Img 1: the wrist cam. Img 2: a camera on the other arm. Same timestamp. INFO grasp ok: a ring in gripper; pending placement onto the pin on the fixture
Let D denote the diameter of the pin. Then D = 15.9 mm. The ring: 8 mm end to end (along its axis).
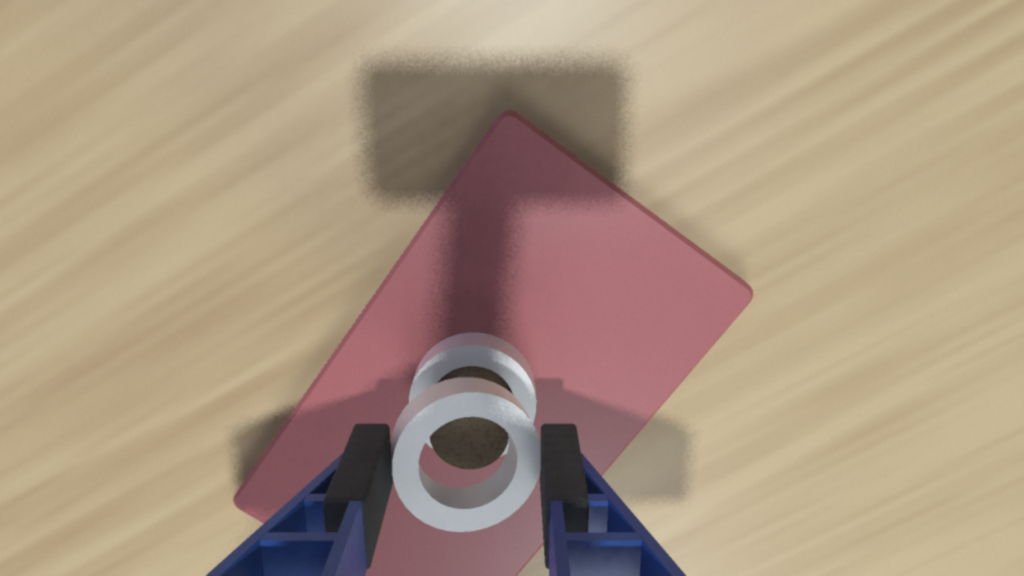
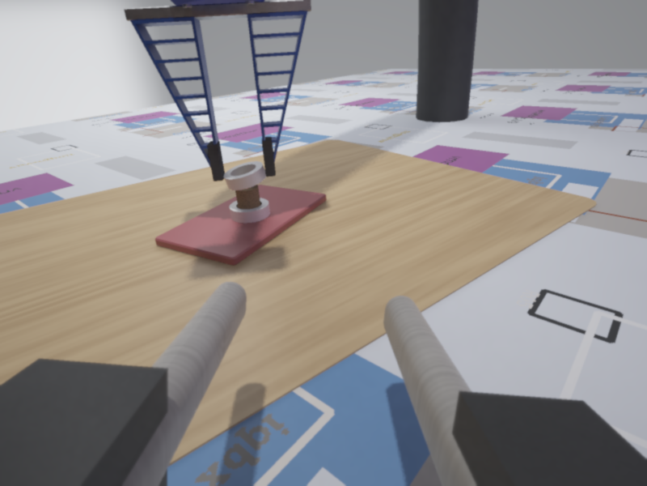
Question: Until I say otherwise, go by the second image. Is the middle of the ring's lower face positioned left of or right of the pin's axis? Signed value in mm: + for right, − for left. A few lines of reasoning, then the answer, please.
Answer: Leading end at (247, 181), pin at (246, 186)
Gap along the axis ≈ 4.0 mm
Pushed straight on, it lands at (248, 186)
Its miss has a component of 1.5 px right
Scale that way ≈ 1.48 px/mm
Offset = 1.5 / 1.48 = 1.0 mm
So: 1.0
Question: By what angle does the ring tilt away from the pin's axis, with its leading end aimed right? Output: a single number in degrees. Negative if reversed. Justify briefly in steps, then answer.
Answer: Leading end at (247, 181)
10 mm back along its center line: (242, 167)
If it were straight, that would be at (245, 166)
The difference has a component of 3.1 px left
At about 1.51 px/mm, that's 3.1 / 1.51 = 2.1 mm
Its back end leans asin(2.1 / 10) = 12° that way, so its leading end points right
So: 12
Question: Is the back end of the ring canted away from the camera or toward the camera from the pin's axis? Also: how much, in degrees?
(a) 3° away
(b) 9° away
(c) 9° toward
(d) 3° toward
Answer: d
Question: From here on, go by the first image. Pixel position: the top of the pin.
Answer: (469, 433)
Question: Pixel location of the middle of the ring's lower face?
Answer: (462, 444)
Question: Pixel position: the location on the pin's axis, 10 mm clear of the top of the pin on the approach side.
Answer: (465, 459)
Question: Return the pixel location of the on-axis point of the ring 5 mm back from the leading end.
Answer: (466, 455)
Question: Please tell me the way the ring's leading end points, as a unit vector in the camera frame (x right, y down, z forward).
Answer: [-0.20, -0.22, 0.96]
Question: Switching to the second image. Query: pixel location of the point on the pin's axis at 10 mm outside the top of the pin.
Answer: (244, 172)
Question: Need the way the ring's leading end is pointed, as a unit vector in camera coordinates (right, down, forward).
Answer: [0.24, 0.82, 0.52]
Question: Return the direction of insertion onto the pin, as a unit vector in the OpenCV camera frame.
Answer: [0.05, 0.89, 0.46]
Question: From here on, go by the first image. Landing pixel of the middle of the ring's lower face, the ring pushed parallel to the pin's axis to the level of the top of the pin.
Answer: (463, 434)
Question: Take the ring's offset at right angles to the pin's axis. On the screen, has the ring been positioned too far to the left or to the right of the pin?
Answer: It has been positioned too far to the left.
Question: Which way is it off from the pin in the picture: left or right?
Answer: Left
